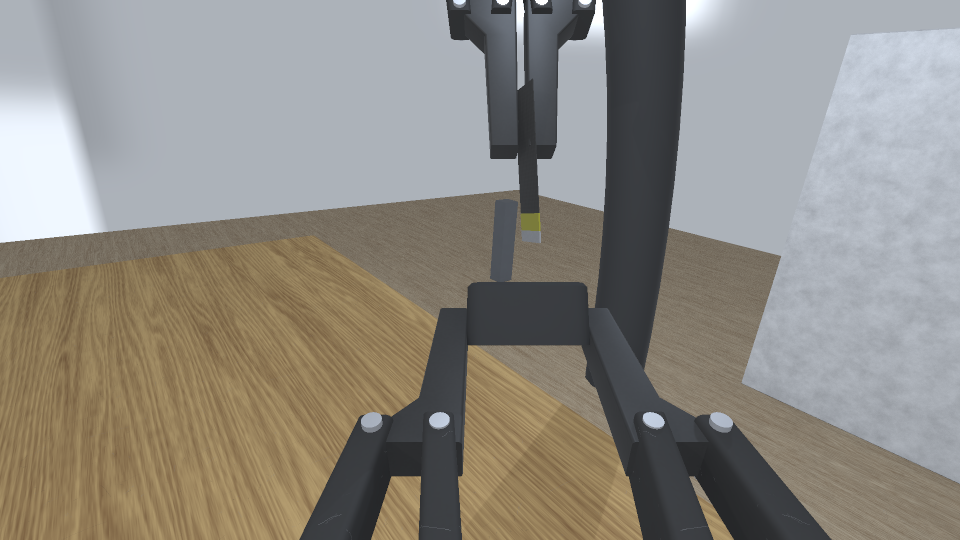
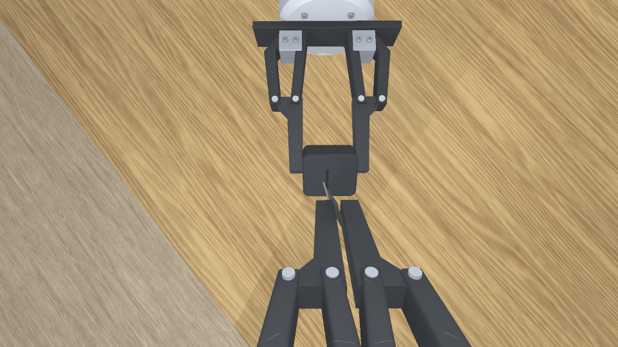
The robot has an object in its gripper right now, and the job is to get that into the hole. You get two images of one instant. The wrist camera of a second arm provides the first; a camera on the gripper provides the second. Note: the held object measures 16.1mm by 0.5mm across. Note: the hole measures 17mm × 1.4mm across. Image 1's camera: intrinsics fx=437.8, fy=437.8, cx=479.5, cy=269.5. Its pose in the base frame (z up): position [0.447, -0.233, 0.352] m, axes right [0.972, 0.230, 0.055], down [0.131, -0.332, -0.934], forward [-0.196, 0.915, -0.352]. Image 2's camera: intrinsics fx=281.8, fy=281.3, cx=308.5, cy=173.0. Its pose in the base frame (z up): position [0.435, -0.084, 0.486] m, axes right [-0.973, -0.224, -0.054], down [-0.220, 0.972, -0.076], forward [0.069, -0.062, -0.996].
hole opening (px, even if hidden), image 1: [528, 289]
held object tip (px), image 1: [531, 242]
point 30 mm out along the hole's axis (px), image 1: [526, 206]
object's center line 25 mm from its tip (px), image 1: [527, 169]
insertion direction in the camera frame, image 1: [0.00, 0.98, -0.18]
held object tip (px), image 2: [326, 193]
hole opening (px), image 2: [327, 181]
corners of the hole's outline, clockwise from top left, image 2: [326, 169], [328, 169], [327, 191], [325, 191]
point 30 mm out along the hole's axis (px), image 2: [330, 205]
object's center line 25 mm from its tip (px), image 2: [332, 204]
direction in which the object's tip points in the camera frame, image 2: [-0.07, -0.15, 0.99]
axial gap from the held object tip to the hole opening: 17 mm
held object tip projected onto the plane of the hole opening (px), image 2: [325, 181]
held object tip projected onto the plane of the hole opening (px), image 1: [532, 289]

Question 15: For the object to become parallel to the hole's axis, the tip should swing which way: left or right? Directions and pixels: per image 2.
right

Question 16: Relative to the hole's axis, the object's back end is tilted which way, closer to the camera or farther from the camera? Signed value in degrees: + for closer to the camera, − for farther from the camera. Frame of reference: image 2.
17

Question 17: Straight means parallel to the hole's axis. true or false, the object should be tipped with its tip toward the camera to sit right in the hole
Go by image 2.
true

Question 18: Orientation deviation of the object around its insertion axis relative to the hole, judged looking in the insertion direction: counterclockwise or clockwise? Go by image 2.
counterclockwise

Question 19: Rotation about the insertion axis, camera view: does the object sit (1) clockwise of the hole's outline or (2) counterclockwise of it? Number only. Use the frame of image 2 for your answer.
2

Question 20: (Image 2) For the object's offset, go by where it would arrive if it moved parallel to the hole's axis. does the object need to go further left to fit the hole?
no

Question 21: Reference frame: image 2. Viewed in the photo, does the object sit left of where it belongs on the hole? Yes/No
Yes

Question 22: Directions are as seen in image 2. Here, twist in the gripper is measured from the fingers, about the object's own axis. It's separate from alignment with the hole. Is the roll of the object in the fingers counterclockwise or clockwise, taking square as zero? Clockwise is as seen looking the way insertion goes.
counterclockwise

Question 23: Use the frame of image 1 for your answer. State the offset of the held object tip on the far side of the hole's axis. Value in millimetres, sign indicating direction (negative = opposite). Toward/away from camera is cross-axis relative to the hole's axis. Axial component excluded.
0

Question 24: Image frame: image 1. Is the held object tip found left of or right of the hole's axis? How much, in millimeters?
1 mm right
